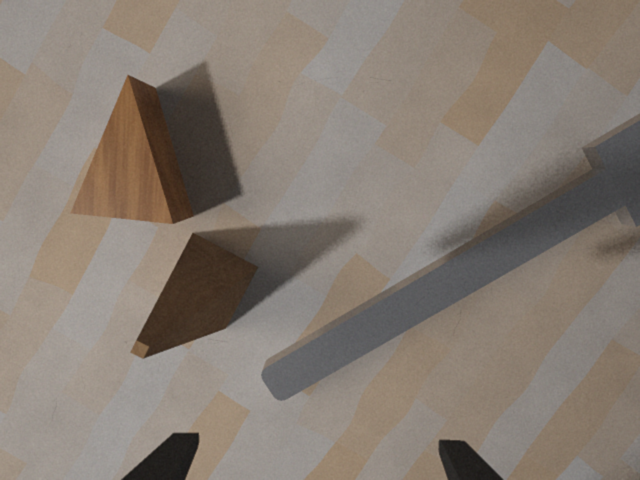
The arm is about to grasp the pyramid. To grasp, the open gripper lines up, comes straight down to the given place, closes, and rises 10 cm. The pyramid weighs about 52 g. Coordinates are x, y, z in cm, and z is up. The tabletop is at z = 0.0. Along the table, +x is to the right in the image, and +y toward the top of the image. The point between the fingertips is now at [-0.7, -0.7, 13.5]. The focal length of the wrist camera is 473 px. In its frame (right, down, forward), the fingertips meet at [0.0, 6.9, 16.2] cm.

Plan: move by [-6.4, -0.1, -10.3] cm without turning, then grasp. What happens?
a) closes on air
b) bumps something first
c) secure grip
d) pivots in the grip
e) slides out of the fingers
e

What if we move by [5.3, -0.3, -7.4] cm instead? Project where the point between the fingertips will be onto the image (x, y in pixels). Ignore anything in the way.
[426, 361]

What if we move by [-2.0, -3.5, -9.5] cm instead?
[285, 400]

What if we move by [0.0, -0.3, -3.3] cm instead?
[319, 402]
